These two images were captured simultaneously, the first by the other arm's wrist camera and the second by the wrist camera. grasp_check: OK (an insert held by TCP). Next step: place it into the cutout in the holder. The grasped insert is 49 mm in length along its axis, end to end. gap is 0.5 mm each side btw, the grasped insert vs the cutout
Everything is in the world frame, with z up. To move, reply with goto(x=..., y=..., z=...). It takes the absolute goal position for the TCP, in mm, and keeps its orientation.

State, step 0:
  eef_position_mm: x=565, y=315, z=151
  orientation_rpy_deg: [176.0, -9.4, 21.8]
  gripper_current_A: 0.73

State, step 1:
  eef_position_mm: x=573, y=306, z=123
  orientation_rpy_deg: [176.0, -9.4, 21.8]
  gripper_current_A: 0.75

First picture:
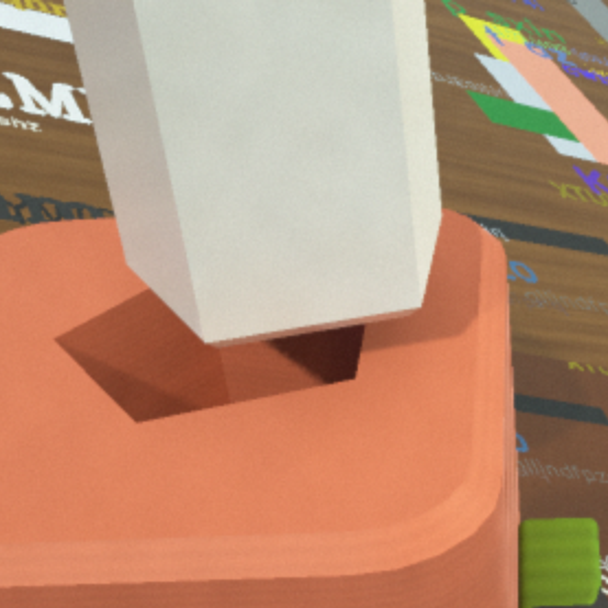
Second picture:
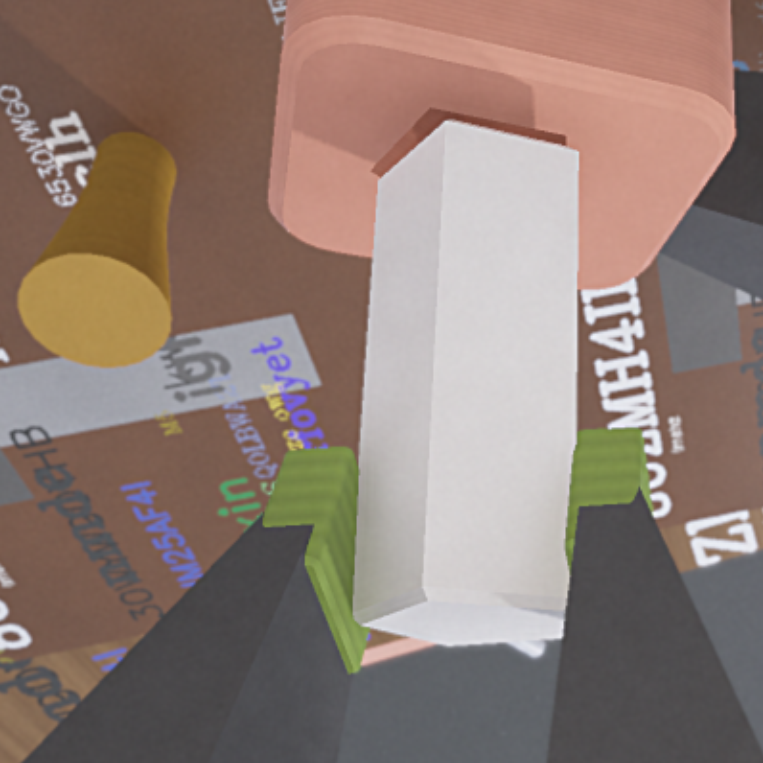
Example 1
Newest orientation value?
[176.0, -9.4, 21.8]
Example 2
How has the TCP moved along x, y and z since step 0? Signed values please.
x=8, y=-9, z=-28
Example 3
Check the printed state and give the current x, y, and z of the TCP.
x=573, y=306, z=123
